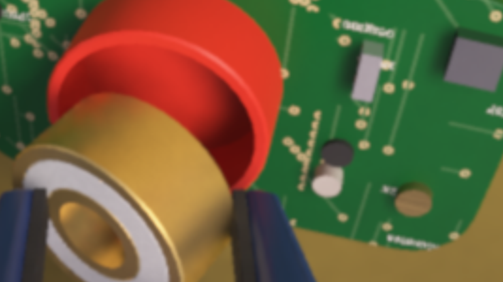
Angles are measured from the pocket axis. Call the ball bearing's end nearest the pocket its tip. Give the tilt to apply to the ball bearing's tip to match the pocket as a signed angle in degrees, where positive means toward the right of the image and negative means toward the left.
-18°

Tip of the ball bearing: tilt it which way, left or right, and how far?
18° to the left

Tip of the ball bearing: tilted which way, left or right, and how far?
18° to the right

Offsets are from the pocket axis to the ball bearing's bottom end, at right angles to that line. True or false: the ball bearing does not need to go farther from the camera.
True

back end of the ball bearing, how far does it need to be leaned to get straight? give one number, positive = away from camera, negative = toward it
-7°

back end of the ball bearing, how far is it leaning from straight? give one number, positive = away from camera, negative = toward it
+7°

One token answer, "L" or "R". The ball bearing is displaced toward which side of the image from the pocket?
R

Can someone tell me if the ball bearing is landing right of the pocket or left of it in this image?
It's landing right of it.

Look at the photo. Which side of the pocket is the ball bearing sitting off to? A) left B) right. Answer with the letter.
B
